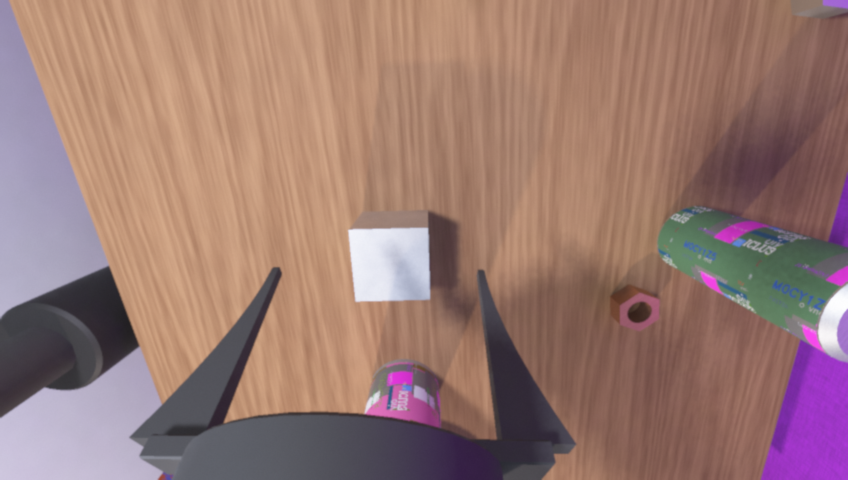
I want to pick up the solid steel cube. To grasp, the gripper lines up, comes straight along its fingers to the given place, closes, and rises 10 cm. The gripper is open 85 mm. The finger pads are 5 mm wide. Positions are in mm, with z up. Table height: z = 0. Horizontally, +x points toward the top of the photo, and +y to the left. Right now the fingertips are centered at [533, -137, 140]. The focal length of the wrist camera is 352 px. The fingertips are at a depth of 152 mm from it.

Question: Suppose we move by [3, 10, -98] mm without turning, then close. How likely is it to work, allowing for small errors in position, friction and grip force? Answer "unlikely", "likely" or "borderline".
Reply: unlikely

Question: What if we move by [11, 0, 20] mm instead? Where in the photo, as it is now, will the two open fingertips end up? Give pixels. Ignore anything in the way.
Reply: [255, 263] and [485, 266]

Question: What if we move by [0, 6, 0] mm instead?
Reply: [266, 270] and [462, 272]

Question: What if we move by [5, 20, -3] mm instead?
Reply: [237, 257] and [431, 259]

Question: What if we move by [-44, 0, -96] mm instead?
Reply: [340, 275] and [456, 277]
